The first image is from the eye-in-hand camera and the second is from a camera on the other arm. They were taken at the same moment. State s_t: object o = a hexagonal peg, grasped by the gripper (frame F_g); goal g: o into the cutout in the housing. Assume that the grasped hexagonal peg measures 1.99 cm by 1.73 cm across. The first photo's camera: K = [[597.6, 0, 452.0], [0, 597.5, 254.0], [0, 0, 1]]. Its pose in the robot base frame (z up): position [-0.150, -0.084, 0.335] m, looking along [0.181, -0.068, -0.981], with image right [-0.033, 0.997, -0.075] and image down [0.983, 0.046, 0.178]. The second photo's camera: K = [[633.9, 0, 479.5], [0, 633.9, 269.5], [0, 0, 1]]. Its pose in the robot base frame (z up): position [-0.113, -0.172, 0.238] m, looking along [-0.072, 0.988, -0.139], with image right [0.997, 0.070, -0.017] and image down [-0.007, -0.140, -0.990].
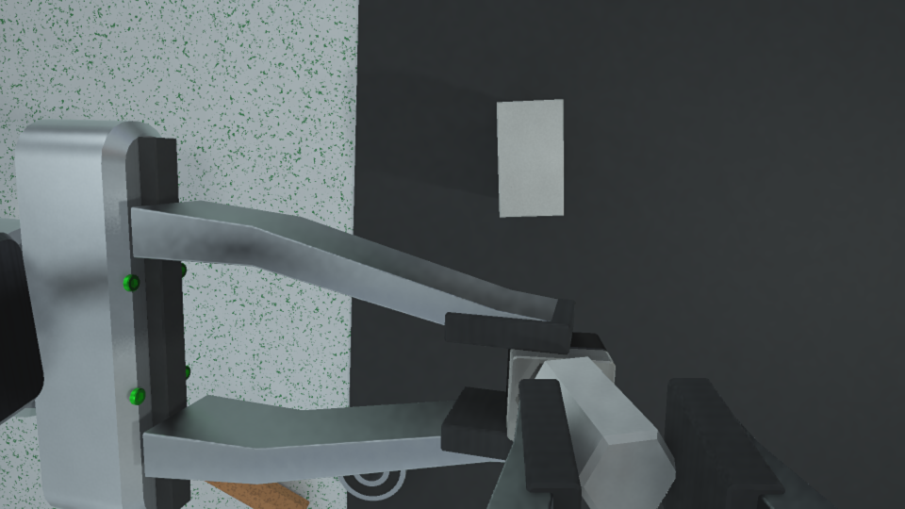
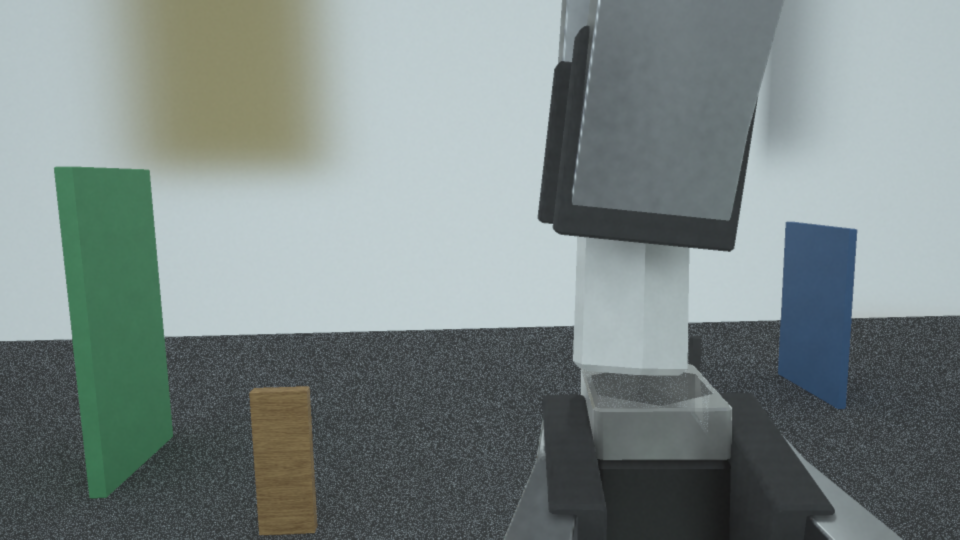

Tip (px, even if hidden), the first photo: [564, 391]
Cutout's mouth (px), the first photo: [560, 402]
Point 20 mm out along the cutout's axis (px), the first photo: [571, 442]
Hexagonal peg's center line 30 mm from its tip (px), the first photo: [620, 467]
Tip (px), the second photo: [627, 371]
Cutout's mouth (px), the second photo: [648, 384]
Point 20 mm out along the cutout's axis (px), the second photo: [648, 268]
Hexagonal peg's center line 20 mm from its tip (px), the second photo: [630, 255]
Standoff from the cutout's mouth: 2 mm
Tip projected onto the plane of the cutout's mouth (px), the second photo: [627, 383]
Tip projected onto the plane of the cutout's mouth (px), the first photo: [563, 388]
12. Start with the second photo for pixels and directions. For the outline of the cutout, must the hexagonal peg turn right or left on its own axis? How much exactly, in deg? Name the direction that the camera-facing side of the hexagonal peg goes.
Left, 4°
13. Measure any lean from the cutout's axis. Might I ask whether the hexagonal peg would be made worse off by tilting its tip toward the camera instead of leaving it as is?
Yes
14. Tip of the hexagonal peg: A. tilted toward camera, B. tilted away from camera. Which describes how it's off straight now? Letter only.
A
